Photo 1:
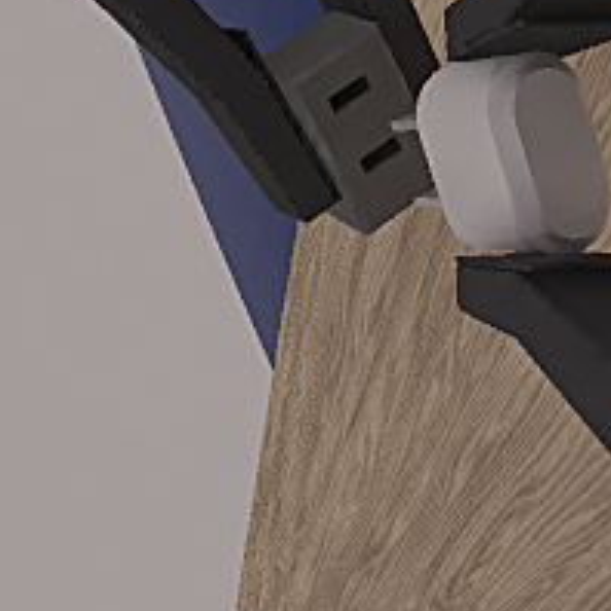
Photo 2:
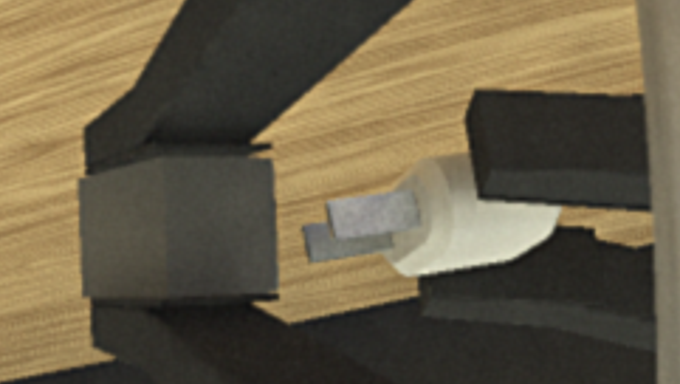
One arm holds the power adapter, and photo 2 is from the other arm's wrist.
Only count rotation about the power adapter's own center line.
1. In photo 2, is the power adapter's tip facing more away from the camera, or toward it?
toward
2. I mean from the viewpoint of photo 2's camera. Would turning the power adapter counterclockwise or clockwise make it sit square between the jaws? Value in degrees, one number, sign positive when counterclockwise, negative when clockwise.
18
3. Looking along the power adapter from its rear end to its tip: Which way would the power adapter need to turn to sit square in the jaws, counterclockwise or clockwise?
clockwise
